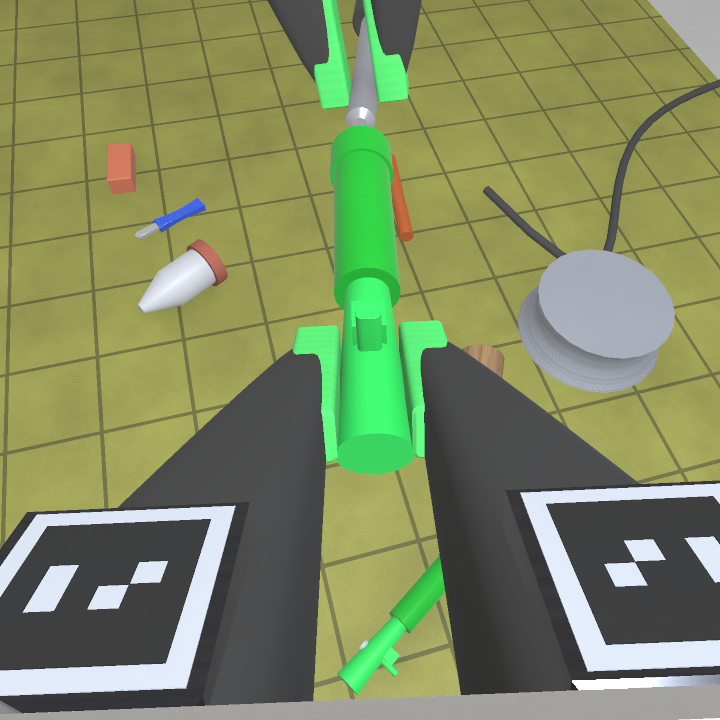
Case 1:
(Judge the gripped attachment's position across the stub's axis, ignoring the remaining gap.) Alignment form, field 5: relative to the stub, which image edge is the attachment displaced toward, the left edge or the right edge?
Right edge

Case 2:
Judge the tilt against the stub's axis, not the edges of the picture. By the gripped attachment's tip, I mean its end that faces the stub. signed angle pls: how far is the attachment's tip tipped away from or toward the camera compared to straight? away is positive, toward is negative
+2°

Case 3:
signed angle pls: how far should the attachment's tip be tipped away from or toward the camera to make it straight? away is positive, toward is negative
-2°

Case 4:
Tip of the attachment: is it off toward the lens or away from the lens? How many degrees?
Away from the lens, 2°

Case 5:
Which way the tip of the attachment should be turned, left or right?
It should be turned to the right.

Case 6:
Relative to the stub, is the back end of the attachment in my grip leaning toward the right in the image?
Yes

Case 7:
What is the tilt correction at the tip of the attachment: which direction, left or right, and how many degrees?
Right, 6°

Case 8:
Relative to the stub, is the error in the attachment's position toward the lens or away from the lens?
Away from the lens

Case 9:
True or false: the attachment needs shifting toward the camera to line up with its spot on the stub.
True

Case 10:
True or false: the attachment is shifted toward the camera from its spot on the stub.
False
